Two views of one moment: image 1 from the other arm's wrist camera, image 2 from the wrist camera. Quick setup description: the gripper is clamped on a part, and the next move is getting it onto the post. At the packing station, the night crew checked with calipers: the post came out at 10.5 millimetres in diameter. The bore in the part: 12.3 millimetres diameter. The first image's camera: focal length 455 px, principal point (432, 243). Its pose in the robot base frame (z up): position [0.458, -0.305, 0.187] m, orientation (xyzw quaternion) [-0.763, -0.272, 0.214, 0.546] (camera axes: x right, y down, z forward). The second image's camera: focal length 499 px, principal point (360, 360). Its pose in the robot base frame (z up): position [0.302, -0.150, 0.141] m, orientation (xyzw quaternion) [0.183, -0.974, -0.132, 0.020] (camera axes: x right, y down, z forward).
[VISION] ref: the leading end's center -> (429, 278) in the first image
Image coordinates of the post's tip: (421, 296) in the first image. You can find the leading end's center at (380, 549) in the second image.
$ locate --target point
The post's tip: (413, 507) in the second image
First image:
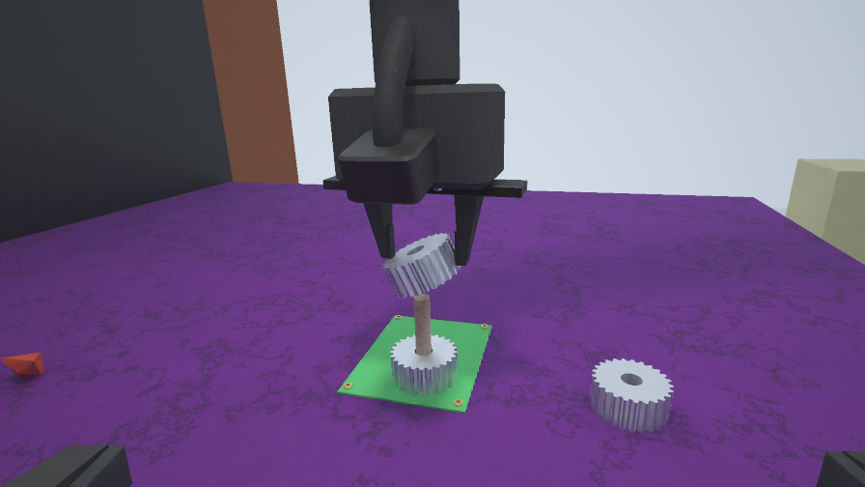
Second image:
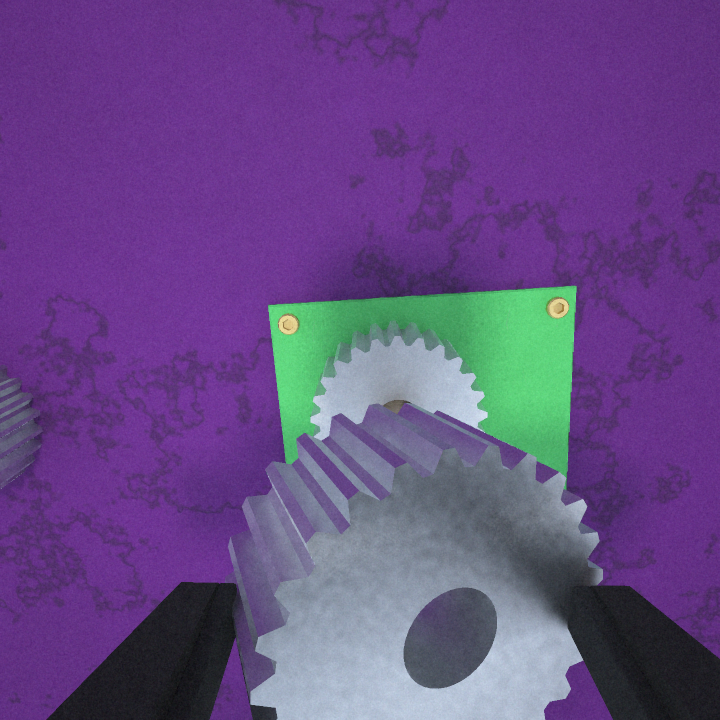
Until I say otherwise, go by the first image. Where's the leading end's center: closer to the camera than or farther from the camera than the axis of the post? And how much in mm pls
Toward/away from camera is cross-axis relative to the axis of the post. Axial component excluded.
Closer, 4.1 mm

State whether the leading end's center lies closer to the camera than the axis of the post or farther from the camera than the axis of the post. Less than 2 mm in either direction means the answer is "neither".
Closer

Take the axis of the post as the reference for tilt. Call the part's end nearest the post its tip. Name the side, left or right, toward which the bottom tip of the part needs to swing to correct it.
left

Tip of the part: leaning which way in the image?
Right

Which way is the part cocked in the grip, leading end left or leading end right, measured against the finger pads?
Right

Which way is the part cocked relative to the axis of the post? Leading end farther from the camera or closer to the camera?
Closer

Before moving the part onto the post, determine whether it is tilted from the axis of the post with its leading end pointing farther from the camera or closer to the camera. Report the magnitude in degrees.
Closer, 3°
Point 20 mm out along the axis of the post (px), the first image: (420, 268)
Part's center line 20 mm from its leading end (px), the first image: (415, 250)
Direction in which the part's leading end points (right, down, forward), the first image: [0.42, 0.87, 0.25]
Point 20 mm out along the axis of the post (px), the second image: (426, 586)
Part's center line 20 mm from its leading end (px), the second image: (452, 638)
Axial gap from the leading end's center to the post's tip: 14.6 mm
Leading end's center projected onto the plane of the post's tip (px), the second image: (377, 497)
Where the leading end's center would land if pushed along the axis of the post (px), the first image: (429, 299)
